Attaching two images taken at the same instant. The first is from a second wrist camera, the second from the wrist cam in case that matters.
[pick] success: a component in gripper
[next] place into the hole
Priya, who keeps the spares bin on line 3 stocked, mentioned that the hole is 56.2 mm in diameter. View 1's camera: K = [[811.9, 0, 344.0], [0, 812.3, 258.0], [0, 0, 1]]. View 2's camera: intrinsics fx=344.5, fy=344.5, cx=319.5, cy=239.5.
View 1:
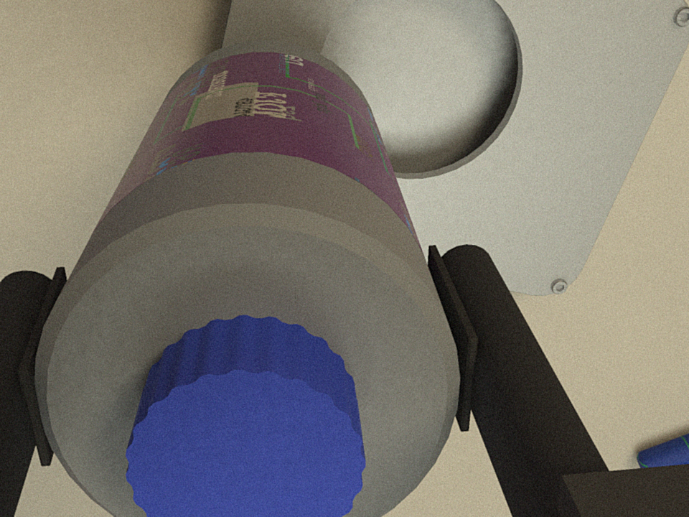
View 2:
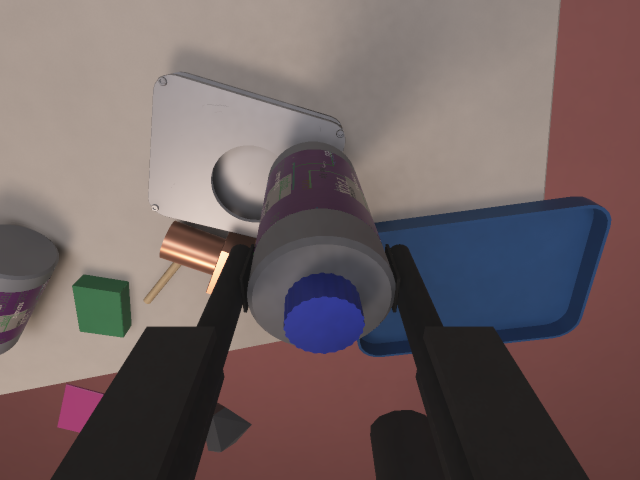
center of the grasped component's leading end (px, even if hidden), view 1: (267, 152)
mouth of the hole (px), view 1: (420, 82)
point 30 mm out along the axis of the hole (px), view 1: (443, 118)
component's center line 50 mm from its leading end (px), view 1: (262, 233)
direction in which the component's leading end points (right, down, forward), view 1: [-0.06, -0.43, 0.90]
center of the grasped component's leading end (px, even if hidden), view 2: (312, 184)
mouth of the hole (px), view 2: (252, 186)
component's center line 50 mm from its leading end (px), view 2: (315, 224)
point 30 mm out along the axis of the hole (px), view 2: (244, 203)
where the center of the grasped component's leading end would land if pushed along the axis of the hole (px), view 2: (312, 172)
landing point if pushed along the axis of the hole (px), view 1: (266, 122)
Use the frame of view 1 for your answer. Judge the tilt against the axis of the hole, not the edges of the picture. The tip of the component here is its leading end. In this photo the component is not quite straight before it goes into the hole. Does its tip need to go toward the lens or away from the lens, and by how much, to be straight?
Toward the lens, 4°
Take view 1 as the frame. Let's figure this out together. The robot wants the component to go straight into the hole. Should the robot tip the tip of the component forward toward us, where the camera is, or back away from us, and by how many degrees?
Forward toward us, 4 degrees.
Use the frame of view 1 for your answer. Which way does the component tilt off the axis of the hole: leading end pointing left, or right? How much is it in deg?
right, 1°
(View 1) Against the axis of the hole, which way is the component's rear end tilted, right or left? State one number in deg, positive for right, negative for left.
-1
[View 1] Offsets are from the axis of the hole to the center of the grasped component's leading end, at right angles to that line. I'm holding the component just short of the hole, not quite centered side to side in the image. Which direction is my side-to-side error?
Leftward.
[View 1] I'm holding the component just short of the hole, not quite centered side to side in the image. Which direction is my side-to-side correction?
Rightward.
